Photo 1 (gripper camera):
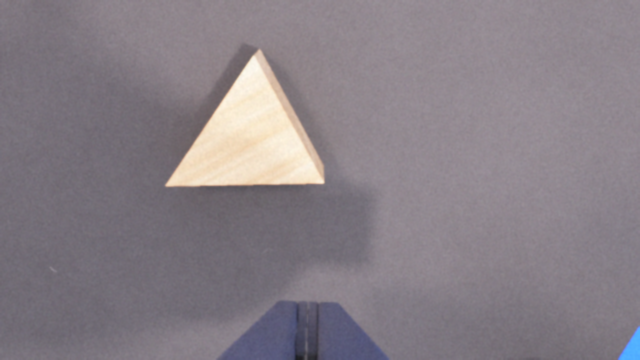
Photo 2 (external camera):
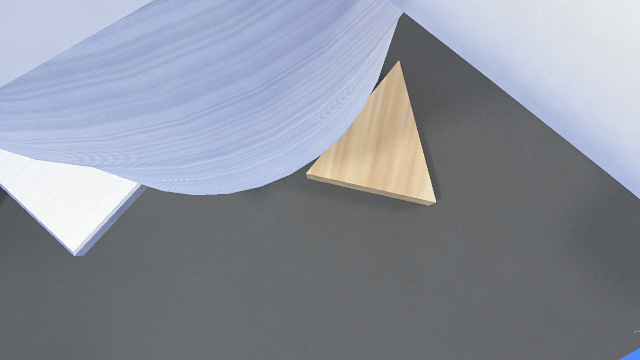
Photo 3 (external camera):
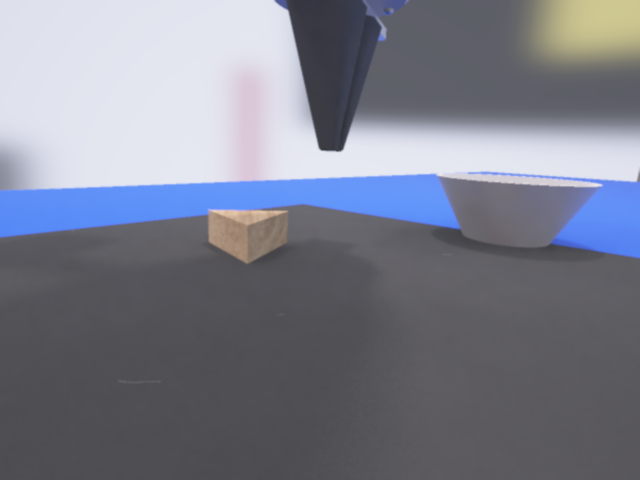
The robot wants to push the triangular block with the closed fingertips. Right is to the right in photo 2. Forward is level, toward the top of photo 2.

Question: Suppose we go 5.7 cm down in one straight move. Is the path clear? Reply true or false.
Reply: false
